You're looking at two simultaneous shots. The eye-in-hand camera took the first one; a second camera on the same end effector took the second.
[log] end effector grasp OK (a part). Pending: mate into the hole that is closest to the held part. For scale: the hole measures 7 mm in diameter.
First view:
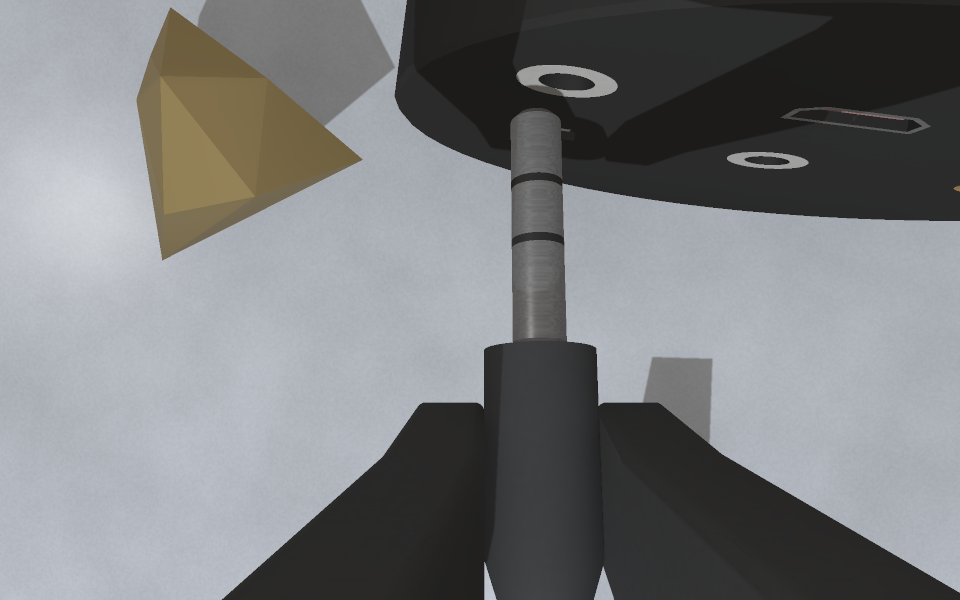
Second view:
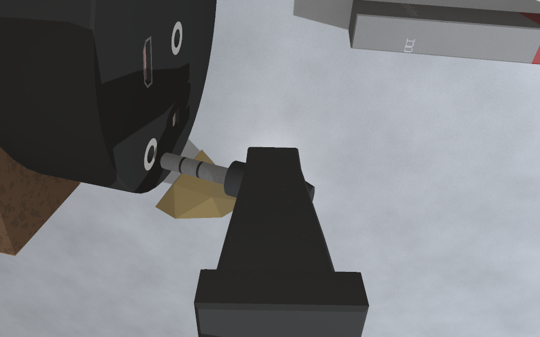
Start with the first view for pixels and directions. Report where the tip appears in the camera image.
[535, 116]
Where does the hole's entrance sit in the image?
[566, 82]
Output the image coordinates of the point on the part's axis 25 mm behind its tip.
[539, 308]
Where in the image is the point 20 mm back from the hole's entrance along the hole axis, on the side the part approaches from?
[544, 242]
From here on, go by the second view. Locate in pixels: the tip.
[163, 160]
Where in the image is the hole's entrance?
[150, 154]
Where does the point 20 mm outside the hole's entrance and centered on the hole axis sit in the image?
[202, 164]
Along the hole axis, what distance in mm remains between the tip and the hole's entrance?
4.1 mm
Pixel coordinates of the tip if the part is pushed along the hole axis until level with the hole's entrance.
[153, 157]
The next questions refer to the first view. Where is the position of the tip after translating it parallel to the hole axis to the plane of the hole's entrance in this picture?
[539, 84]
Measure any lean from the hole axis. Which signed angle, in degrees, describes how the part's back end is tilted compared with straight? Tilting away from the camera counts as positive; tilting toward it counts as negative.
-15°
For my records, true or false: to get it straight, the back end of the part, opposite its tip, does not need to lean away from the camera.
False
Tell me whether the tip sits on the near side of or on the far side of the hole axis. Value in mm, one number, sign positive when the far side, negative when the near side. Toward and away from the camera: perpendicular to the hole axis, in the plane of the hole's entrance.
2.2
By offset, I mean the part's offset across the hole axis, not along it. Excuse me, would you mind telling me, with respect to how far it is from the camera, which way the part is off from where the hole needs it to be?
Too far from the camera
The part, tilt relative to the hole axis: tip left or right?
left
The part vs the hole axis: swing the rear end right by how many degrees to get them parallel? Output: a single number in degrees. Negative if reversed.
-8
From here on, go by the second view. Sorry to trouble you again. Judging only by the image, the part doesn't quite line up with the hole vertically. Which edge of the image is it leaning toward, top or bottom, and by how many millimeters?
Bottom, 1.2 mm
